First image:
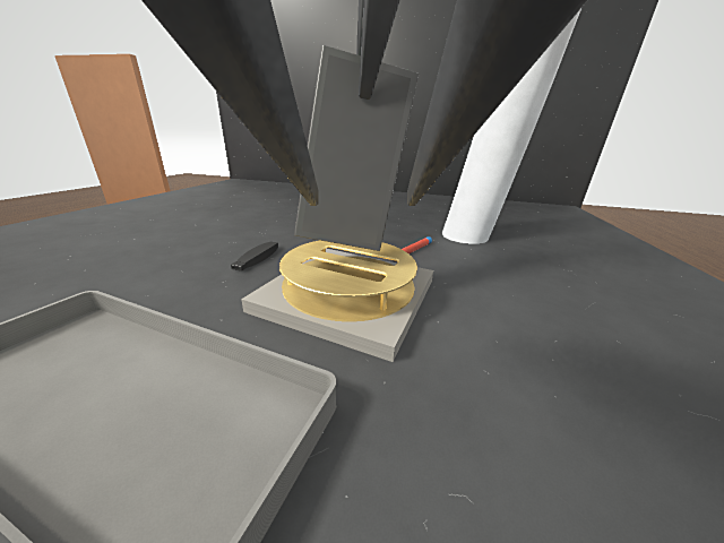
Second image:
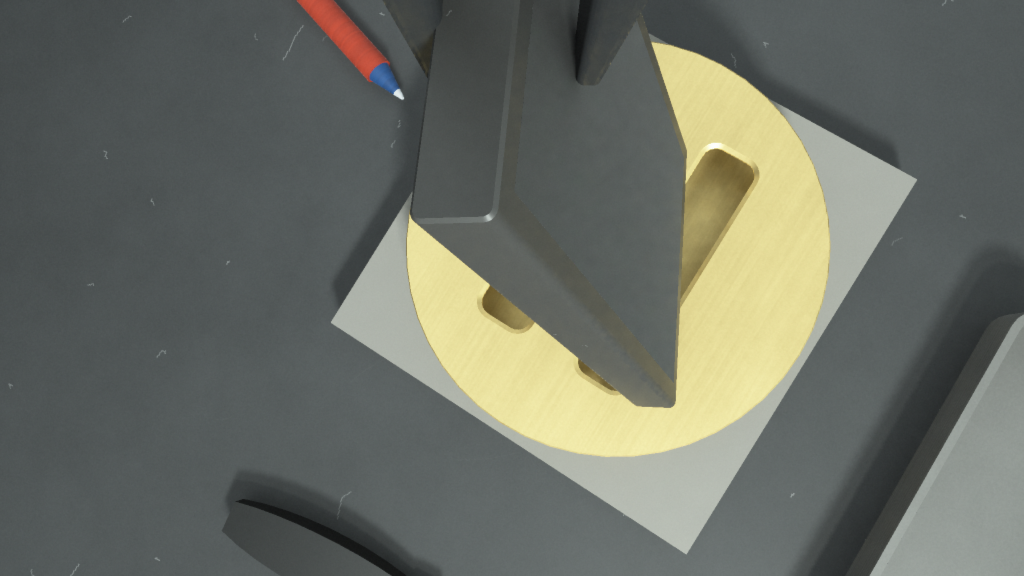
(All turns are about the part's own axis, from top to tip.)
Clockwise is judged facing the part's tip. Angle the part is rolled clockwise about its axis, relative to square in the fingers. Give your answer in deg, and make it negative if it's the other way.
-5.7
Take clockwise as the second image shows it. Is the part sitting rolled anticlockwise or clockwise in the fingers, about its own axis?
clockwise
